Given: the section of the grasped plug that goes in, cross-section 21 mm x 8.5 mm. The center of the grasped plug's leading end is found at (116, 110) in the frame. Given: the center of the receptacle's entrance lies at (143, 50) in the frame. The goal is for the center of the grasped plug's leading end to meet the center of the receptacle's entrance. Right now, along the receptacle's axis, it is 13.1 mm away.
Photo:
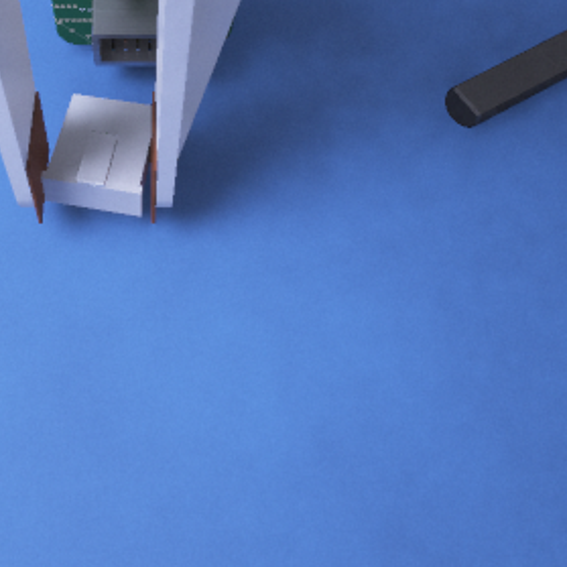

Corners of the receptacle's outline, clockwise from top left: (98, 39), (188, 38), (186, 62), (100, 62)
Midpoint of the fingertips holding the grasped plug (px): (98, 185)
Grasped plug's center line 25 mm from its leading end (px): (92, 192)
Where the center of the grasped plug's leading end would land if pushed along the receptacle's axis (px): (116, 67)
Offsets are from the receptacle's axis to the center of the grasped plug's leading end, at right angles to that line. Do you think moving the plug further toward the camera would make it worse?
No
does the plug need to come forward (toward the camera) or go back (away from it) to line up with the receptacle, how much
forward, 7.0 mm
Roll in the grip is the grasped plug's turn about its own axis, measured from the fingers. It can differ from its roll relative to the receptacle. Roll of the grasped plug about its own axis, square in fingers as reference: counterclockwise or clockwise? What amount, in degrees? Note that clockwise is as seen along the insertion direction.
0°
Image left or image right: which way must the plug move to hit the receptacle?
Image right
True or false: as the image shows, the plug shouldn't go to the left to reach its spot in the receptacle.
True
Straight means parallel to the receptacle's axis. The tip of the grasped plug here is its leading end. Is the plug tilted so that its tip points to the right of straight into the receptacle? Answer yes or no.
yes
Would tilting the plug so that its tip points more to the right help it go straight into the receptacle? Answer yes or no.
no
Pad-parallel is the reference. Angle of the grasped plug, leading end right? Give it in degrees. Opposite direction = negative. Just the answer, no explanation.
11
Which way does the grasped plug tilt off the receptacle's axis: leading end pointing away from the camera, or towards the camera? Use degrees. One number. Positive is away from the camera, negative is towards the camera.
9
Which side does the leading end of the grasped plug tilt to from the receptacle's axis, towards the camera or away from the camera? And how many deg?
Away, 9°
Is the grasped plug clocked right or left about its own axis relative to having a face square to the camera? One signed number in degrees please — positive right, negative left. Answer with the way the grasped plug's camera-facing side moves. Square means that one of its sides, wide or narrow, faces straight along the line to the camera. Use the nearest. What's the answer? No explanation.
-12
